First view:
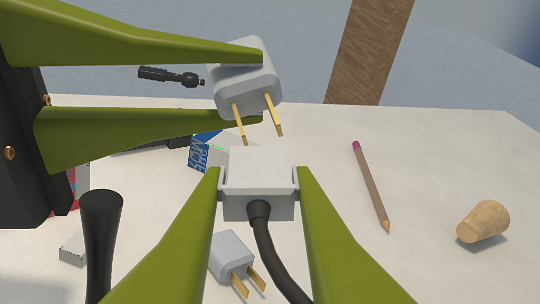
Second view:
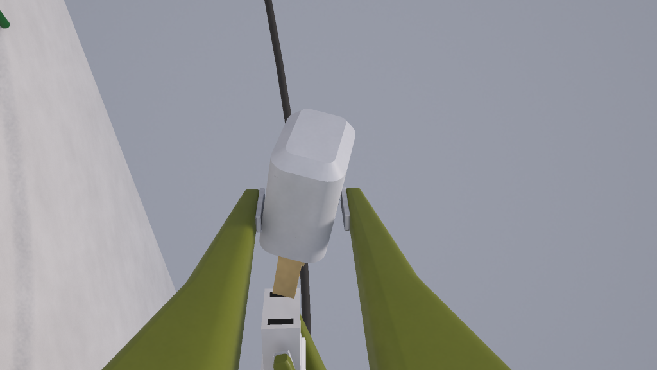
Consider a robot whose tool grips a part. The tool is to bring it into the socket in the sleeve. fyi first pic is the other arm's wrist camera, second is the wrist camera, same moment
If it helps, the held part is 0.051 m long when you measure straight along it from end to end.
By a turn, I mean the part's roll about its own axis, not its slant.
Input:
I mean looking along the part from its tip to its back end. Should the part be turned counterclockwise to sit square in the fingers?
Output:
no
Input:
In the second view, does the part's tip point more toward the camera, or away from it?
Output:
away
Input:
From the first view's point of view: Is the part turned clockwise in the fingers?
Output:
no
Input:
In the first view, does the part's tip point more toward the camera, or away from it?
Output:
toward
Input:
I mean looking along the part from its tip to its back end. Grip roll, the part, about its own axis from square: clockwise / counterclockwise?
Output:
counterclockwise
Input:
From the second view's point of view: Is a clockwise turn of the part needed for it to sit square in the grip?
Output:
no
